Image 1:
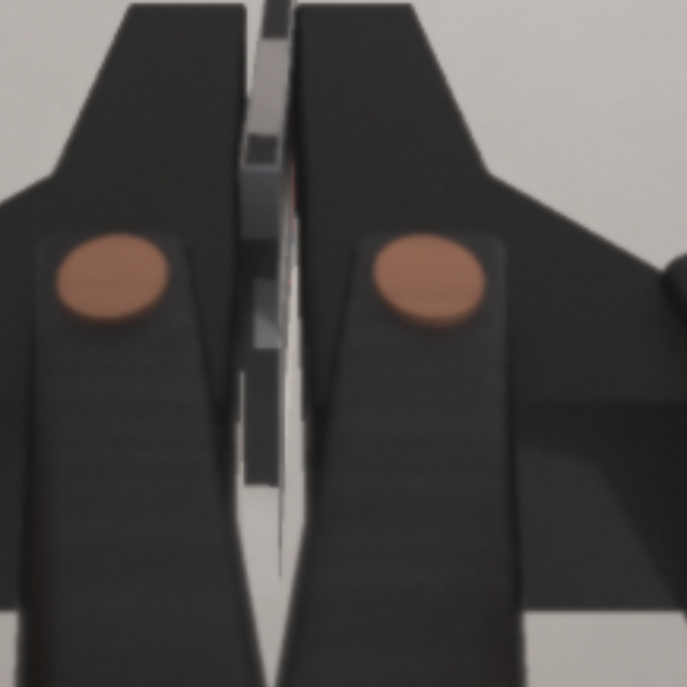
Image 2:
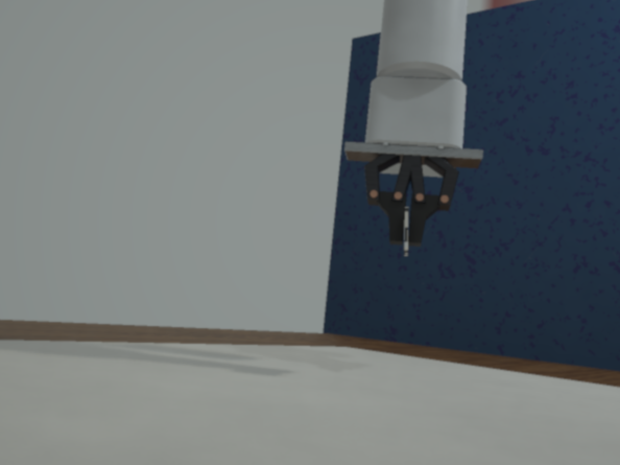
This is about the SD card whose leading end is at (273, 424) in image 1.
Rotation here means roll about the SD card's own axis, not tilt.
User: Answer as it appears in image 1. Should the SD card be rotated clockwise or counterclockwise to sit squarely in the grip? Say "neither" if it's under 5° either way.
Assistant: neither
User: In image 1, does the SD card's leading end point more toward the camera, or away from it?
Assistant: away
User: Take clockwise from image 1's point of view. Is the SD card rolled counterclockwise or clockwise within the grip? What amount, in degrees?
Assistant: 4° clockwise
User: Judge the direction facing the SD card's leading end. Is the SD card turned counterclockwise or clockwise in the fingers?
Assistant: counterclockwise
